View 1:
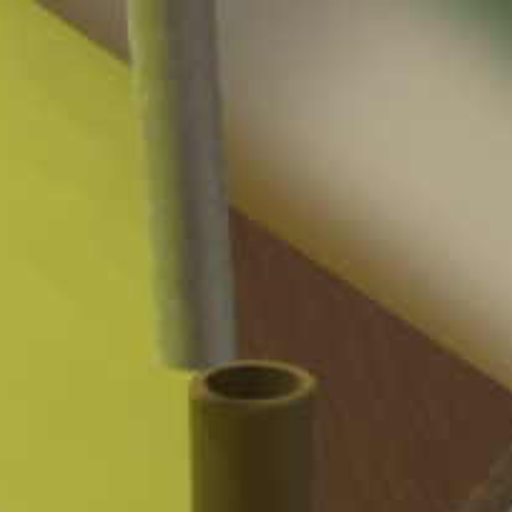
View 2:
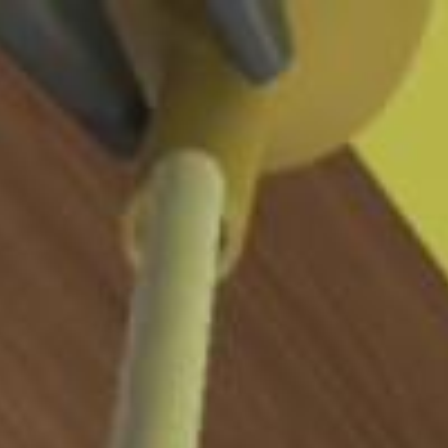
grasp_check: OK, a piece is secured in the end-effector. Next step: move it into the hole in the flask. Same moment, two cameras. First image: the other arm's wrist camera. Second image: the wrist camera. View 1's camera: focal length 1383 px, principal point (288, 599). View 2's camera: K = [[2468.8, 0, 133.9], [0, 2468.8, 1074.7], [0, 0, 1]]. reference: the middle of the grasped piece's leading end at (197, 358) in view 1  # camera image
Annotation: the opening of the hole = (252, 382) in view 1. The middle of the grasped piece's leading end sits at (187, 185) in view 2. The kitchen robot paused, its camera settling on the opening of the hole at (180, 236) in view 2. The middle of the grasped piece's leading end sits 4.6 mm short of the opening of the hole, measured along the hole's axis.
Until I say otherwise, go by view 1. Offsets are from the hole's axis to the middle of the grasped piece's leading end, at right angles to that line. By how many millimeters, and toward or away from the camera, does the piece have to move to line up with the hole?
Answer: 5.7 mm away from the camera.
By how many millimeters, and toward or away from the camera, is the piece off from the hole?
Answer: 5.7 mm toward the camera.
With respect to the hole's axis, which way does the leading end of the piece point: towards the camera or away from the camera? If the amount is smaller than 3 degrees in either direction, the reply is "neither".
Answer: neither
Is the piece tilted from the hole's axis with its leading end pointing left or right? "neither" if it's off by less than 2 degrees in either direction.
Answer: Right
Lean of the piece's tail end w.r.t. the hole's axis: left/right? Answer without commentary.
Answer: Left
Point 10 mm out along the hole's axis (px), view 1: (252, 284)
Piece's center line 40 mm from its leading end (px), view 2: (161, 385)
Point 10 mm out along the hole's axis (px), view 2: (168, 281)
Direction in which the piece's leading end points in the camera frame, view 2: [0.07, -0.70, 0.71]
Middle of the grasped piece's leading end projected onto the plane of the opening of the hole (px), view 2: (192, 165)
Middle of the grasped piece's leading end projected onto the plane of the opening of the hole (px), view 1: (198, 404)
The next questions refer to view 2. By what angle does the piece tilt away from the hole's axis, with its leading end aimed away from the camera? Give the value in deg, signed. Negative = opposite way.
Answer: 1
